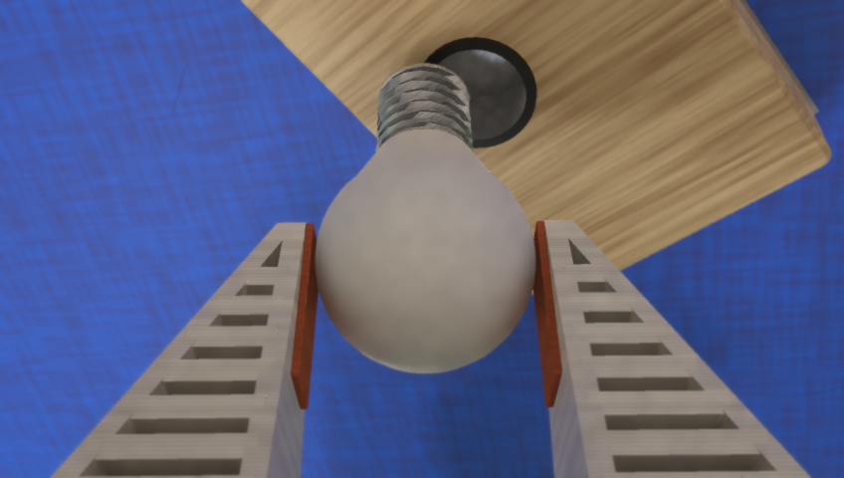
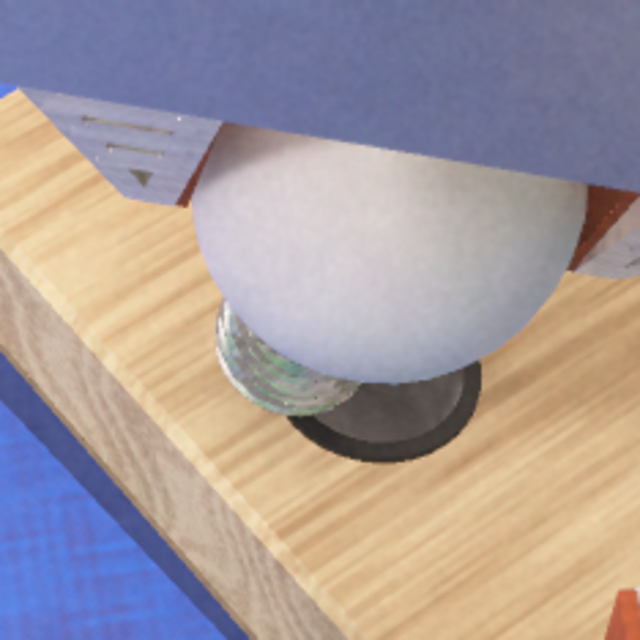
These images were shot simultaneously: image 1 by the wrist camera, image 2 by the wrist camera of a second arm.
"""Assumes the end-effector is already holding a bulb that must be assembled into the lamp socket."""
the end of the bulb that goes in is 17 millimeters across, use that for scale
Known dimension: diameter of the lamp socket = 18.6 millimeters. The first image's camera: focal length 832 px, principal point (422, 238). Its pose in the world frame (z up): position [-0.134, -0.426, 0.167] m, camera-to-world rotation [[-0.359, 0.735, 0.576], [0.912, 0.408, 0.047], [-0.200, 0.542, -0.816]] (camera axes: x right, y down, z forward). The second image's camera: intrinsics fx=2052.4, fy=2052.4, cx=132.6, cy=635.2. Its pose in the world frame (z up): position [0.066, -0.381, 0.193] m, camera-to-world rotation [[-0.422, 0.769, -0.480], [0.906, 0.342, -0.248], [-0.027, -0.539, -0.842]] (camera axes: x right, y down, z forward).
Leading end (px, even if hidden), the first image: (423, 96)
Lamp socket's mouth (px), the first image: (475, 96)
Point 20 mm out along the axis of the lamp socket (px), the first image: (466, 155)
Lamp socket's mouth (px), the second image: (376, 367)
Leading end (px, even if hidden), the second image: (290, 343)
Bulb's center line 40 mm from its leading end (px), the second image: (395, 172)
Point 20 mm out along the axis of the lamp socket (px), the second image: (406, 247)
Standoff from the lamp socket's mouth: 2.2 mm
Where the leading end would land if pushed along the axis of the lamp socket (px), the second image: (288, 355)
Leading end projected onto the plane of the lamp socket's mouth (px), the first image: (425, 90)
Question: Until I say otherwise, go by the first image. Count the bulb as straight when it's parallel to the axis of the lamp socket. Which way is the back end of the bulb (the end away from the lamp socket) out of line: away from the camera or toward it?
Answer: Away from the camera
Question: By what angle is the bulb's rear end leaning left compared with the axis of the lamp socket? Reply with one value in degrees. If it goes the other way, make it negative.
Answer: -9.3
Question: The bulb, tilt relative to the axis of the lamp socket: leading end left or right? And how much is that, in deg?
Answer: Left, 9.3°
